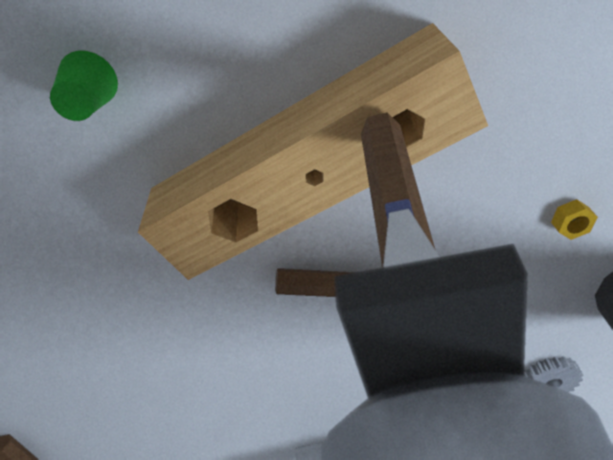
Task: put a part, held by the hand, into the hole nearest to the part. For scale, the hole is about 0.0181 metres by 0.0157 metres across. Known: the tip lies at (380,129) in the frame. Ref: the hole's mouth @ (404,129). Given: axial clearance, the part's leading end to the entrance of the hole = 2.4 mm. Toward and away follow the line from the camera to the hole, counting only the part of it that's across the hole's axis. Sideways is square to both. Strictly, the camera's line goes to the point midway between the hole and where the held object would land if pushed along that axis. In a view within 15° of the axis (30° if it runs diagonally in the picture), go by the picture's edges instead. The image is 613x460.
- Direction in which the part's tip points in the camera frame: [0.00, -0.66, 0.75]

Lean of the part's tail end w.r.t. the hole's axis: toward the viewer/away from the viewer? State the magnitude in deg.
1 degree away

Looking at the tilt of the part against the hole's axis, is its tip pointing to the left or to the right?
Right

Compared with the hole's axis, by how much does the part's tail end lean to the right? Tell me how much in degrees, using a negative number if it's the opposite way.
-5
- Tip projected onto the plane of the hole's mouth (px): (378,126)

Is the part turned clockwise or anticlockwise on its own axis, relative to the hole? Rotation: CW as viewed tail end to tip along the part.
Clockwise

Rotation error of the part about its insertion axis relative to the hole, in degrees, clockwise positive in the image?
+15

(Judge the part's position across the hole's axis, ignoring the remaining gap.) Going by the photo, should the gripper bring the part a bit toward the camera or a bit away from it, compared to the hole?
A bit away from the camera, 6.7 mm.
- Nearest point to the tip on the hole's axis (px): (405,132)

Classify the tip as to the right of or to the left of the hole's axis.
Left

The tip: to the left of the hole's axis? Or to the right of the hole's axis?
Left
